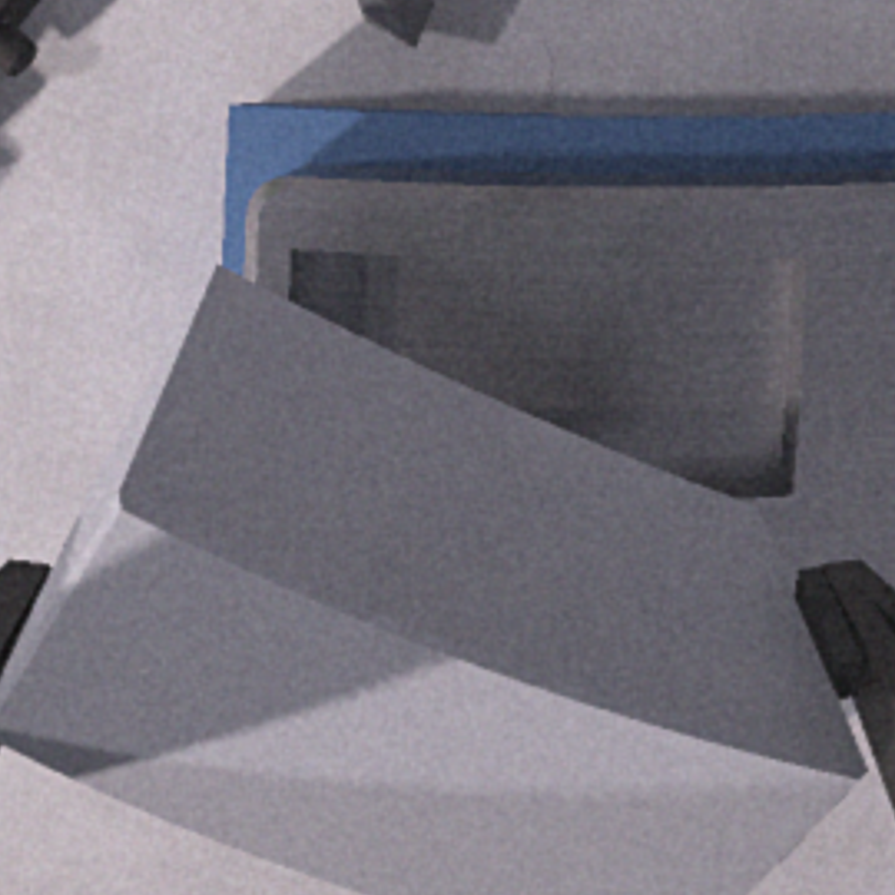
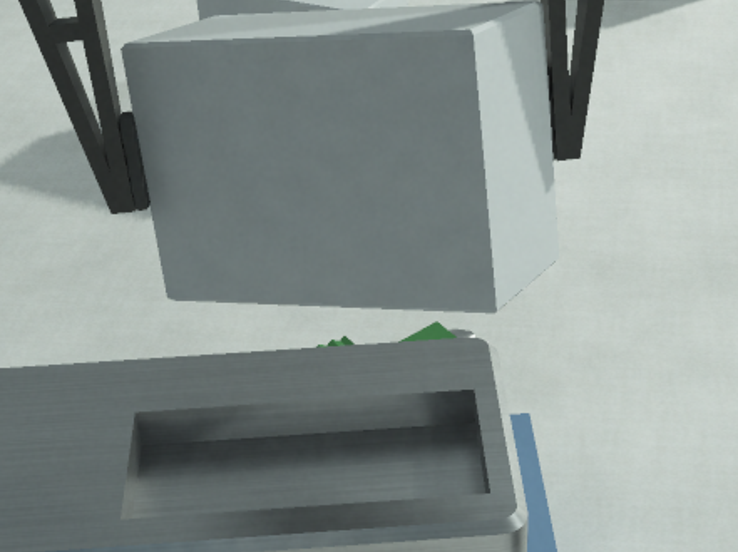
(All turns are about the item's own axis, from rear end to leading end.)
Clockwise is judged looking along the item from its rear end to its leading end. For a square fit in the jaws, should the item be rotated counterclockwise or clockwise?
counterclockwise
